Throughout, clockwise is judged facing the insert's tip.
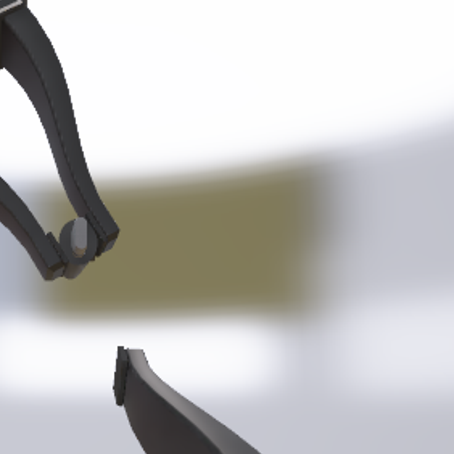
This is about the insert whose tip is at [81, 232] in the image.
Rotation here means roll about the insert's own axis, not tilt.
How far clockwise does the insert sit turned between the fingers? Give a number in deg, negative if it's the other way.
31
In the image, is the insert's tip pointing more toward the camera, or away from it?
Toward
